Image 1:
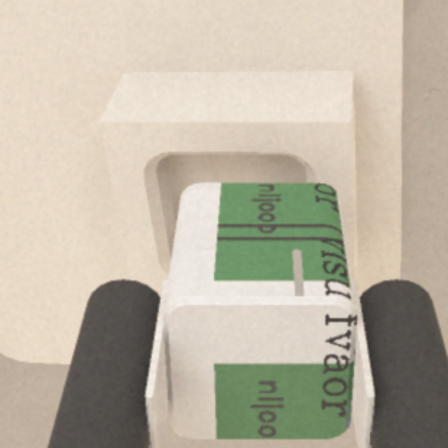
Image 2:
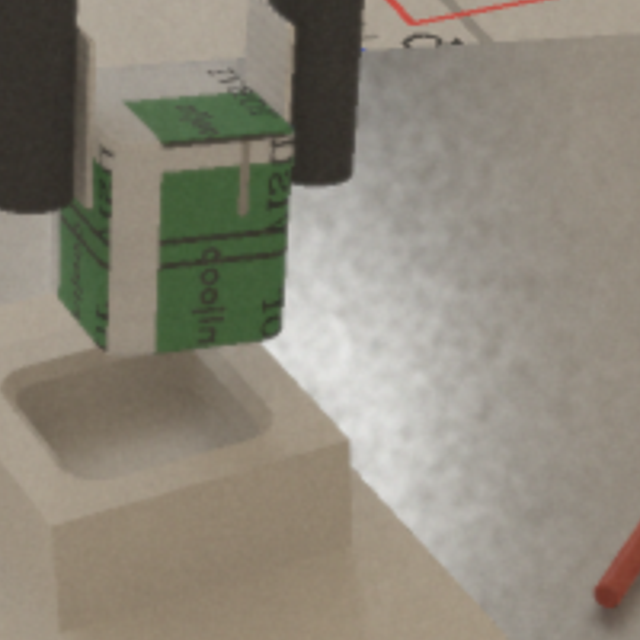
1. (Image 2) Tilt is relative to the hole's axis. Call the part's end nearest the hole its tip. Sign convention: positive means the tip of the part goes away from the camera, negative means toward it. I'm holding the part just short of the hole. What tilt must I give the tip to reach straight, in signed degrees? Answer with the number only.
7
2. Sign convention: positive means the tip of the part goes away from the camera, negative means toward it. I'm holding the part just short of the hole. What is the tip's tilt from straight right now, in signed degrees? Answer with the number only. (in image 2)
-7
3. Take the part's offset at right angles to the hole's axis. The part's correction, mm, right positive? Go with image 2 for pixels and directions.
-4.9 mm
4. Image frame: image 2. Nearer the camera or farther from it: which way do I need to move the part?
Nearer the camera.
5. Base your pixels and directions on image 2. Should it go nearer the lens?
Yes
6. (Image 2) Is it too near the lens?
No
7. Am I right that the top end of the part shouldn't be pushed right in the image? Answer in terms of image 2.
Yes
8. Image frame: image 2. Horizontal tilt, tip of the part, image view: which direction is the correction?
Right
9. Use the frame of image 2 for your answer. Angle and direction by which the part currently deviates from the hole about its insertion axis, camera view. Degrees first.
4° clockwise
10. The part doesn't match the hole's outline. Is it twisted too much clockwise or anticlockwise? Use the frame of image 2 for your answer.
clockwise
